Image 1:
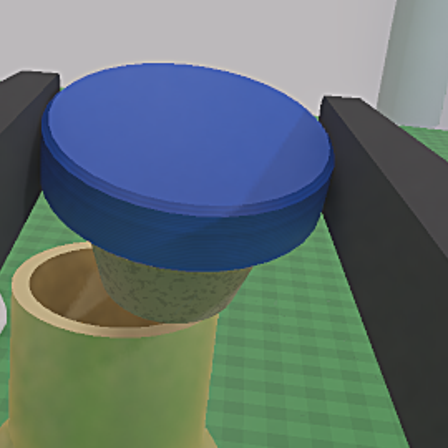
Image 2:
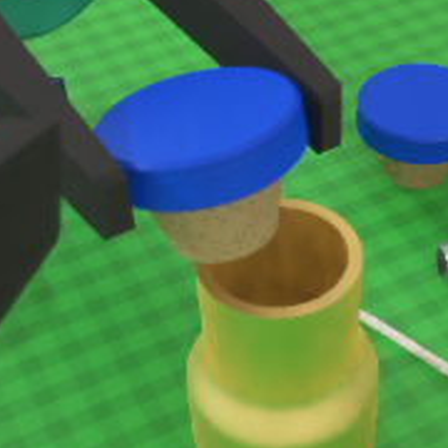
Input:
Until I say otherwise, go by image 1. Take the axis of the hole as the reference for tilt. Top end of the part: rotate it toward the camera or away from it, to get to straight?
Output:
Away
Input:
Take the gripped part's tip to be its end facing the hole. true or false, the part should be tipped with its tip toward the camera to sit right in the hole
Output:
true
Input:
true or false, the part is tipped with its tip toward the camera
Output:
false
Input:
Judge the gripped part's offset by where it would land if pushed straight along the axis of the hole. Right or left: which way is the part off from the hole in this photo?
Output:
It's off to the right.
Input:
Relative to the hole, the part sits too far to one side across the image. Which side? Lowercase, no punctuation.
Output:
right
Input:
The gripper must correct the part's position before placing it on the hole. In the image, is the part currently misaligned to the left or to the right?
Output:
To the right
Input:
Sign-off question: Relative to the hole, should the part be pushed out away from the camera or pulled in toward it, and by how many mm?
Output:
Out away from the camera, 7 mm
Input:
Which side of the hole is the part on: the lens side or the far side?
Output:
the lens side
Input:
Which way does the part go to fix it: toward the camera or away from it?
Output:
Away from the camera, 7 mm.
